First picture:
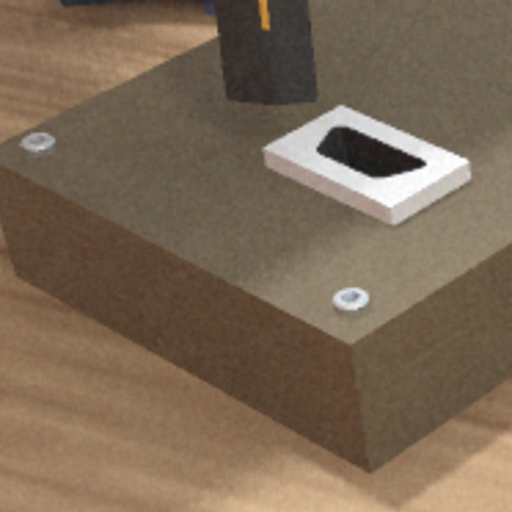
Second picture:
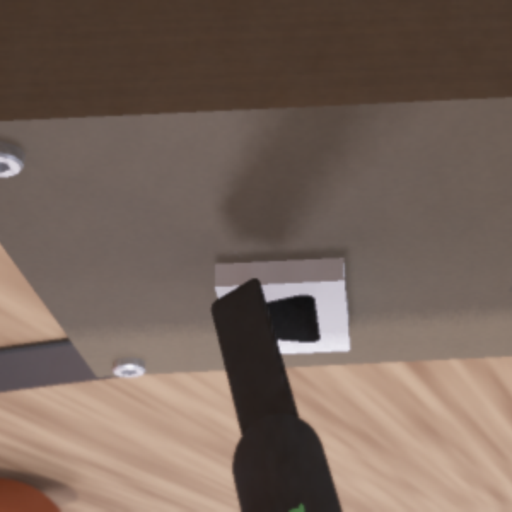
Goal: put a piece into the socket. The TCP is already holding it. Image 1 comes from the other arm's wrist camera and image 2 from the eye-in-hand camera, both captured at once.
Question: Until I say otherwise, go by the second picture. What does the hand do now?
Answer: Swing the piece's rear end 14° left and 15° away from the camera, pivoting on its tip. Shift the piece 5.0 mm right and 12.9 mm away from the camera. Then push it straight in.
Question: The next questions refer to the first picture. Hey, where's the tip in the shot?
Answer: (266, 100)
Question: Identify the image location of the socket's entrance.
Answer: (365, 154)
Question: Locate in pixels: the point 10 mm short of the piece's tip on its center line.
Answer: (257, 17)
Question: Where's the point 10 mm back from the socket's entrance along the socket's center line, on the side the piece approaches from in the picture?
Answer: (355, 80)
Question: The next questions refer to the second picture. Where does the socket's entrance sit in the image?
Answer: (287, 321)
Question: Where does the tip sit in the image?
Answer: (241, 323)
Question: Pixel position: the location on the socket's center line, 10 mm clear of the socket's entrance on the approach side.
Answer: (288, 408)
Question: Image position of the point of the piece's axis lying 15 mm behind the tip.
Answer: (276, 454)
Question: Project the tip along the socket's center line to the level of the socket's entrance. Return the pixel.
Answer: (242, 279)
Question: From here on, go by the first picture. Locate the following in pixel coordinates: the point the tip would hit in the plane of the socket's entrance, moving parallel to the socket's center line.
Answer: (272, 134)
